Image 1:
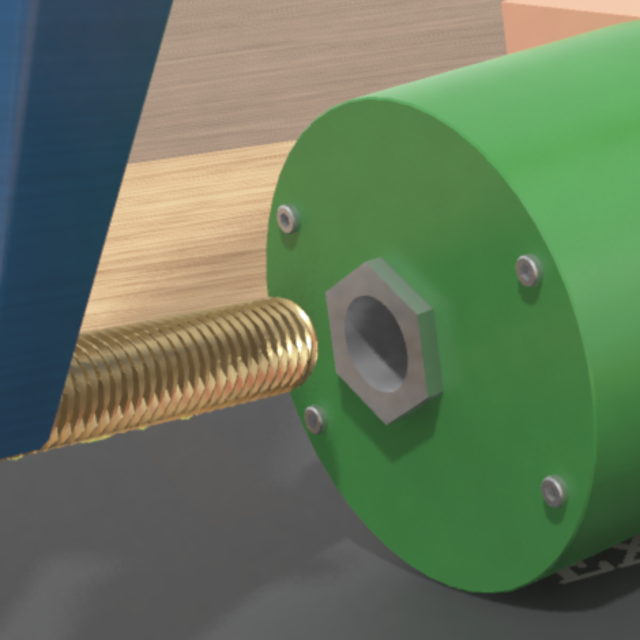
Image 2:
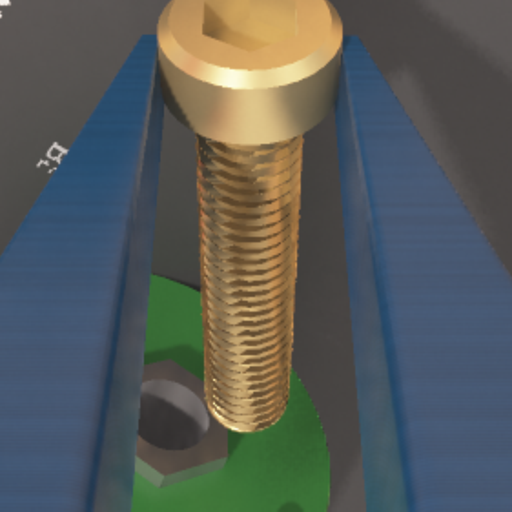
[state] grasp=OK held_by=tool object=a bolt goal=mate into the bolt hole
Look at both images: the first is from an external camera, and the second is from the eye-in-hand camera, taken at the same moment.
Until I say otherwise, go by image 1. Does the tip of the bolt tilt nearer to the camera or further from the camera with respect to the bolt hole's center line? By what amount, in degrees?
further, 21°
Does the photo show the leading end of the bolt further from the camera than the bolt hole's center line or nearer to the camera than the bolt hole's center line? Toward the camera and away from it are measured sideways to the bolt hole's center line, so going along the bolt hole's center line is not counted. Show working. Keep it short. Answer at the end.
Image 1: tip at (281, 344), bolt hole at (375, 344)
Image 2: tip at (247, 395), bolt hole at (167, 413)
Let g be the gap along the axis, d the offset away from image 1's camera, and s the offset downward in image 1
s ≈ -6.5 mm
In image 1 it looks 17.9 mm out along the axis: 0.83 g + 0.56 d = 17.9
In image 2 it looks 15.8 mm across the axis (right is positive): 0.81 d - 0.58 s = 15.8
Solving: g = 11.5 mm, d = 14.9 mm
Answer: further
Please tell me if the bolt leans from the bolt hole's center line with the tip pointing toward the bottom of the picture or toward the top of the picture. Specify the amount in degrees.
down, 4°
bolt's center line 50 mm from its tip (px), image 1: (119, 379)
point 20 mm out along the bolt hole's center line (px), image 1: (295, 373)
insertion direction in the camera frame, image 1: [0.71, -0.23, 0.67]
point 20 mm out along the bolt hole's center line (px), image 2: (191, 353)
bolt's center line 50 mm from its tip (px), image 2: (248, 258)
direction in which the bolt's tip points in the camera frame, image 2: [-0.01, 0.79, 0.61]
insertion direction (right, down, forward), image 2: [-0.31, 0.85, 0.42]
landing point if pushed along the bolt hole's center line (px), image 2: (232, 429)
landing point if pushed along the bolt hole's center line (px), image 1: (326, 327)
